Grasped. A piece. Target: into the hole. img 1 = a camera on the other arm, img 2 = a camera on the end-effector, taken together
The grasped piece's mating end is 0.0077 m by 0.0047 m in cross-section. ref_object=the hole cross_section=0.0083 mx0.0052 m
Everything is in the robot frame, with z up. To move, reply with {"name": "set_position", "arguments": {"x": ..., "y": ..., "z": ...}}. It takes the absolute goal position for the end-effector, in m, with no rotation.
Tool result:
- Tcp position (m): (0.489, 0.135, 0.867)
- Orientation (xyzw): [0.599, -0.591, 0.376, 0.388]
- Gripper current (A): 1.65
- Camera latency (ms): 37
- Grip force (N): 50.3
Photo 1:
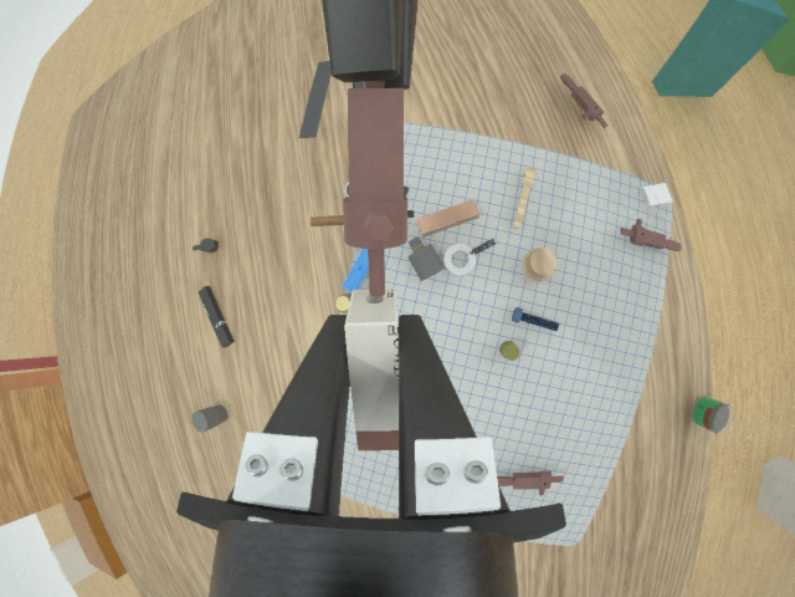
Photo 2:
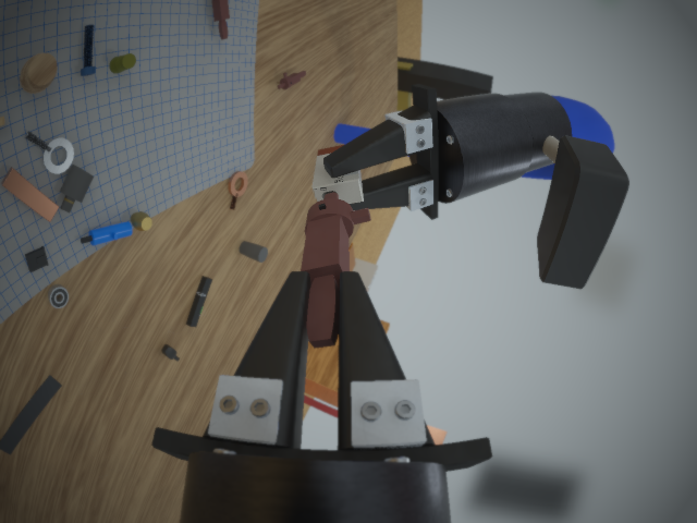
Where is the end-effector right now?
(0.489, 0.135, 0.867)
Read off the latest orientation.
[0.599, -0.591, 0.376, 0.388]
